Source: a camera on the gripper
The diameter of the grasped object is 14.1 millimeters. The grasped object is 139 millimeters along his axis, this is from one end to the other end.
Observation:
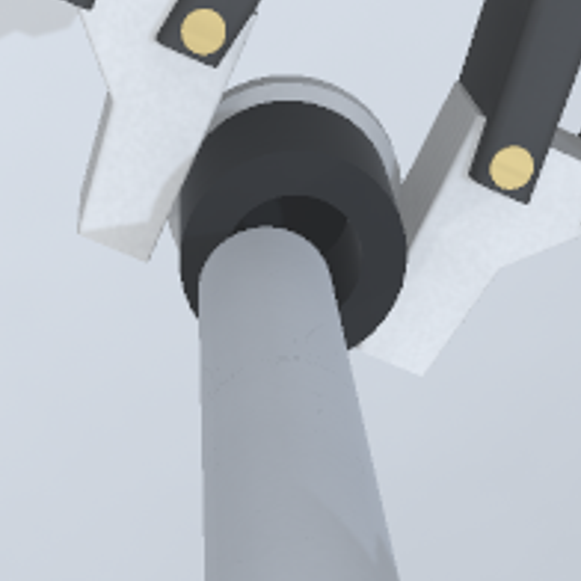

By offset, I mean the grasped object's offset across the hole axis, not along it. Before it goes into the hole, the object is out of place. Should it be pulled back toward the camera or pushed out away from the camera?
Pulled back
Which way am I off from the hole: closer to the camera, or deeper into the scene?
Deeper into the scene.
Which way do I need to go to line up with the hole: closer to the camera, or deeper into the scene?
Closer to the camera.
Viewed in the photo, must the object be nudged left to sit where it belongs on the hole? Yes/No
No
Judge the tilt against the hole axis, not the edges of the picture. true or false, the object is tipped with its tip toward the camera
false
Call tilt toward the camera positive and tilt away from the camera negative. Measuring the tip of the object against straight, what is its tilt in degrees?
-3°
